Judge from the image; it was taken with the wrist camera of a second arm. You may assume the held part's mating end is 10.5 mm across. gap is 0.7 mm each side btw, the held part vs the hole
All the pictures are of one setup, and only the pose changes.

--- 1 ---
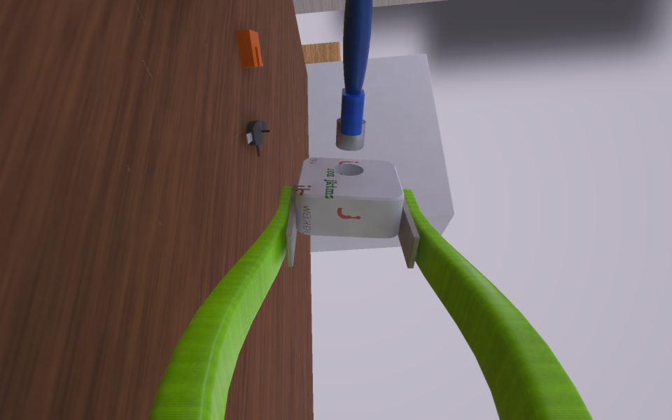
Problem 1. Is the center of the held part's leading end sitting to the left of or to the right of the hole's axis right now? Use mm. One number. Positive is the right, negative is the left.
-0.1
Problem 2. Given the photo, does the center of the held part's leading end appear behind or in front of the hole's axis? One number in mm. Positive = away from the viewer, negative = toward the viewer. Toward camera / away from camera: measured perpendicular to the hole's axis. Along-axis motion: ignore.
-2.7
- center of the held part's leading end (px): x=349, y=146

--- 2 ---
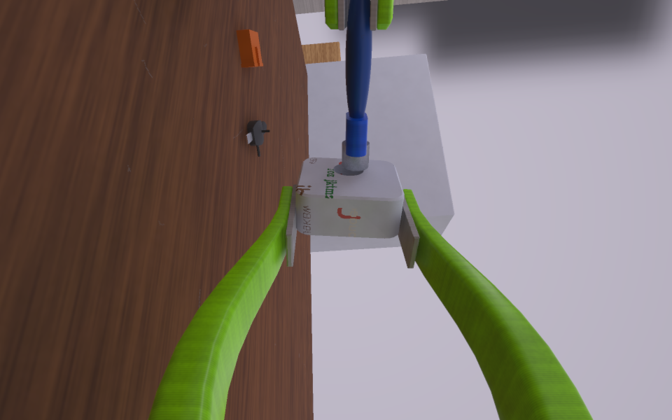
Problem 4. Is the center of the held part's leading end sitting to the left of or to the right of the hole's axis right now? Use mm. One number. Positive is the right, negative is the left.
2.5
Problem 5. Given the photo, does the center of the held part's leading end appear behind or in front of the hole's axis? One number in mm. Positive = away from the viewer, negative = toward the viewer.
-0.3
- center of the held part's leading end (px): x=355, y=166
